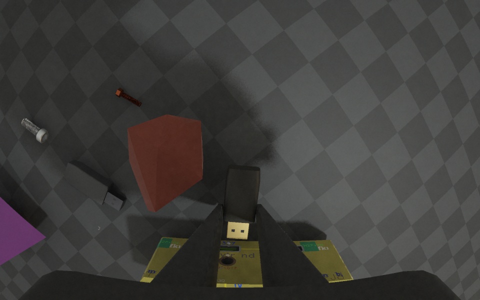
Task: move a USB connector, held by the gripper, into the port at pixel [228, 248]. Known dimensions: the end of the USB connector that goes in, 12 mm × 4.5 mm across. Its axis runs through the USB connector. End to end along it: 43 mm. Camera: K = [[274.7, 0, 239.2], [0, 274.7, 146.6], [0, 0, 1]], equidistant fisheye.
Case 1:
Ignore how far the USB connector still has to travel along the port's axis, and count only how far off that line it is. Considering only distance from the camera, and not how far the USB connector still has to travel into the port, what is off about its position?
It is too far from the camera
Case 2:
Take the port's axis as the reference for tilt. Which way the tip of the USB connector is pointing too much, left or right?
It points too much to the left.
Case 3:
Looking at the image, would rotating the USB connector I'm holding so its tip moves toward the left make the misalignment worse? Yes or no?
Yes
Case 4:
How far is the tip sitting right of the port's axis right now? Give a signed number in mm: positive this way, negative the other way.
5.0
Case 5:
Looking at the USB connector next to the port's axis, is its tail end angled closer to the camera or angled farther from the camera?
closer
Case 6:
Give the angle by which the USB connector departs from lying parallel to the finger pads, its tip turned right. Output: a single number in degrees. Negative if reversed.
-5
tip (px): [237, 236]
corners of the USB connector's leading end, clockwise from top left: [226, 233], [247, 235], [247, 239], [226, 238]
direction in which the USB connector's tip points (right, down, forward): [-0.09, 0.96, 0.28]
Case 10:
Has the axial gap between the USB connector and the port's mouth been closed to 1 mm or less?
no
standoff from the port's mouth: 6.6 mm
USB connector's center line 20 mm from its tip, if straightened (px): [237, 205]
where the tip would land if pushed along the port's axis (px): [236, 246]
